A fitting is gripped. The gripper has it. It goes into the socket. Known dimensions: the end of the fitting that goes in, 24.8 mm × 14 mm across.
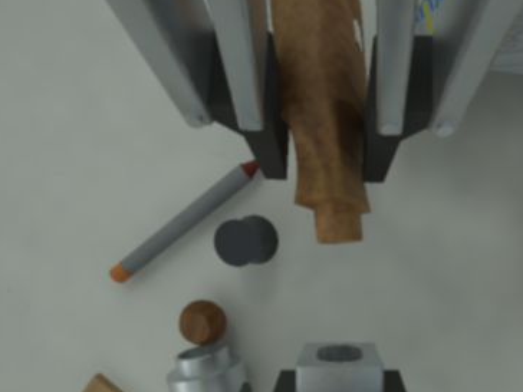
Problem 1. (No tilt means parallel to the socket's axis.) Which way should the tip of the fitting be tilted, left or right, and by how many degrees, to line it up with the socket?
Left, 5 degrees
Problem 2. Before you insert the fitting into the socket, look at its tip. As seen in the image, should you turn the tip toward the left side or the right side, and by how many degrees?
The left side, 5 degrees
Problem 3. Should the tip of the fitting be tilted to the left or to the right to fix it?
The tip should be tilted to the left.
